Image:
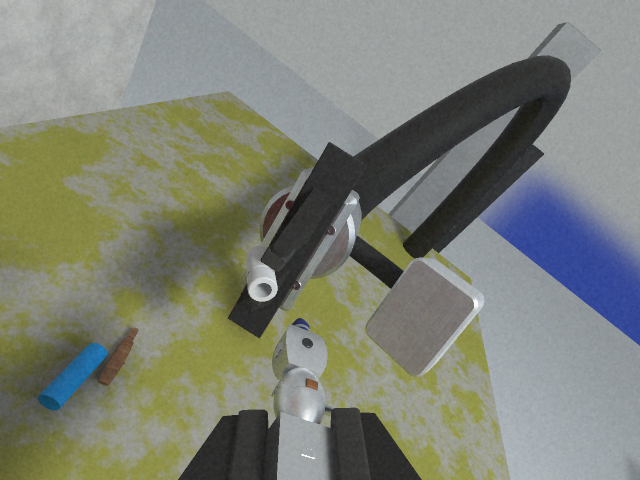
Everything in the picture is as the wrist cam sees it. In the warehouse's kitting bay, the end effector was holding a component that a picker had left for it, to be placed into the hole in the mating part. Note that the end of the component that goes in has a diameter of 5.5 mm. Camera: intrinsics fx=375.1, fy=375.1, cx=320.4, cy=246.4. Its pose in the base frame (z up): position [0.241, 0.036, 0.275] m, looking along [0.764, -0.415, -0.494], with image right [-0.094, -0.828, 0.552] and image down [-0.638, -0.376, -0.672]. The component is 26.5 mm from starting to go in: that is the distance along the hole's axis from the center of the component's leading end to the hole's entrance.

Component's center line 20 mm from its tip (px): (299, 374)
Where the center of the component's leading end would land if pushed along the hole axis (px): (287, 272)
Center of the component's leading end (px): (299, 321)

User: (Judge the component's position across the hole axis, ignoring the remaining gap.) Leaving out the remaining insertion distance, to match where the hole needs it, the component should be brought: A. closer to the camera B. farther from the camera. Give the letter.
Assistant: B

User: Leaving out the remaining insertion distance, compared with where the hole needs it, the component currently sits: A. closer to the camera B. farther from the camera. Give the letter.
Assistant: A
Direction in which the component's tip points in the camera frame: [-0.05, -0.47, 0.88]

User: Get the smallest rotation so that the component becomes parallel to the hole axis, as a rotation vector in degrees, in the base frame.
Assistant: [2, 4, 9]

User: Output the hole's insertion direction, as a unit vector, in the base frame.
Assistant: [0.98, 0.00, -0.21]

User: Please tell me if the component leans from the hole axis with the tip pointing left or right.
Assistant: Right

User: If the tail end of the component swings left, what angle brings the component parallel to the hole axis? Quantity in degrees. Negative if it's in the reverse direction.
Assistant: -9

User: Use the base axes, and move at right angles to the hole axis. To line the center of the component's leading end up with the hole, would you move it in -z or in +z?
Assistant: -z
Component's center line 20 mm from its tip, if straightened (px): (313, 374)
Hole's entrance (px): (262, 290)

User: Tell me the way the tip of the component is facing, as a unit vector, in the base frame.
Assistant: [0.98, -0.15, -0.15]

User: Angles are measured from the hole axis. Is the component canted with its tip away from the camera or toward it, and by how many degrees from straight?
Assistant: Tip away from the camera, 2°

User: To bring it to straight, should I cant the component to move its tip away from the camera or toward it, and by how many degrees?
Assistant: Tip toward the camera, 2°
